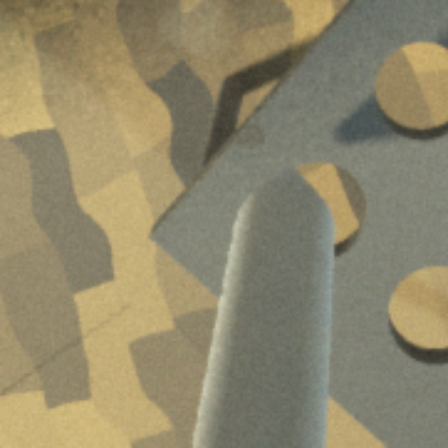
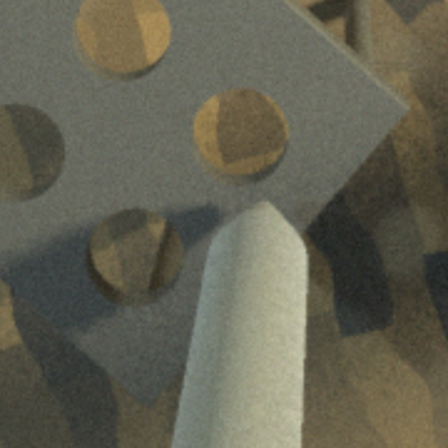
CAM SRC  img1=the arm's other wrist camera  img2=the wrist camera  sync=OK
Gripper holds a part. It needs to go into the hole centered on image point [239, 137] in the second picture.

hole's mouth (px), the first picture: (318, 211)
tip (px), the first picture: (290, 180)
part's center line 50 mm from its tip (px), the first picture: (260, 438)
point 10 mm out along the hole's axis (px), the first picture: (316, 250)
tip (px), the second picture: (262, 212)
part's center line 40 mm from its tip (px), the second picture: (241, 405)
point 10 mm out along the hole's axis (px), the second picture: (234, 170)
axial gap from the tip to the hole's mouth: 6.2 mm
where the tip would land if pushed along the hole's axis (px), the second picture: (265, 190)
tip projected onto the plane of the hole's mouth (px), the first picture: (293, 158)
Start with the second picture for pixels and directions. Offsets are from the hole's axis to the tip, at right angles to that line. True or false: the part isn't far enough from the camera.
False
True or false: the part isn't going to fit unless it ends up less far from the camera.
True
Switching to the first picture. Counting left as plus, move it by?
-4.8 mm
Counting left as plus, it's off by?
4.8 mm
